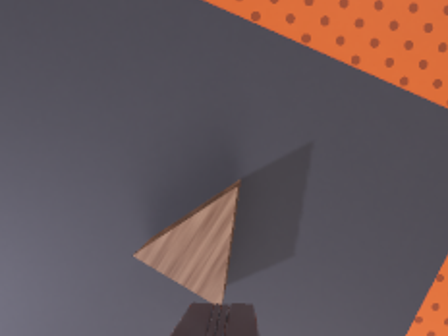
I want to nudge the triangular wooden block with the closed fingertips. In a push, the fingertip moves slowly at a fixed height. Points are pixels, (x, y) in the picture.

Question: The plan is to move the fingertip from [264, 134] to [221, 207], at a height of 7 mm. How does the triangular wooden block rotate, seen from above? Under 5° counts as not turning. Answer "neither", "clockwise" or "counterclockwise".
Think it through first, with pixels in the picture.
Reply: In the picture, it goes mostly down.
The center of mass is at [201, 243]. Projected to the push's height, it's at [203, 238].
The push's line passes through the center of mass.
Pushing down, through the center of mass, slides it with almost no turn.
Answer: neither
